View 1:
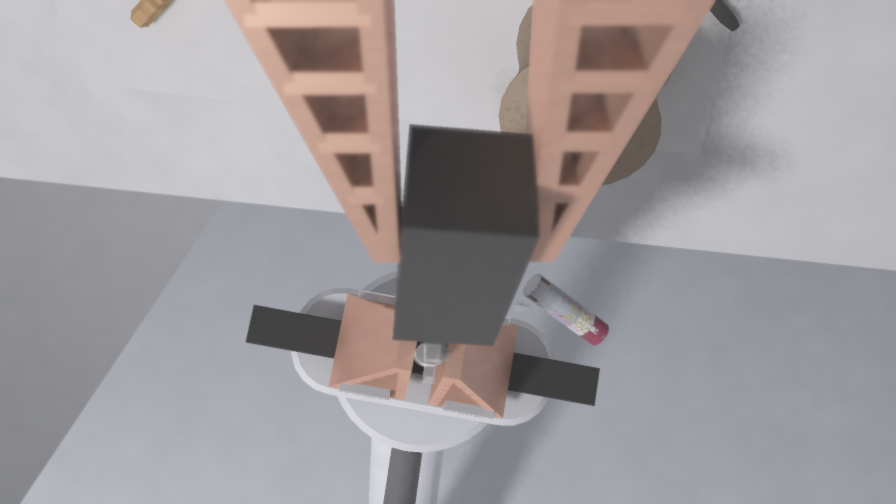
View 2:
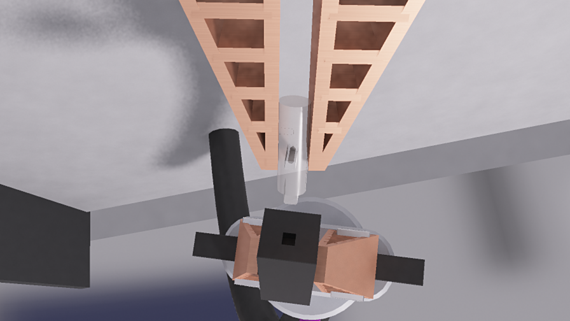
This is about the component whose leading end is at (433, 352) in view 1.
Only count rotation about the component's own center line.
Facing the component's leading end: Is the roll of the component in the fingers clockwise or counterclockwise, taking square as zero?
Counterclockwise
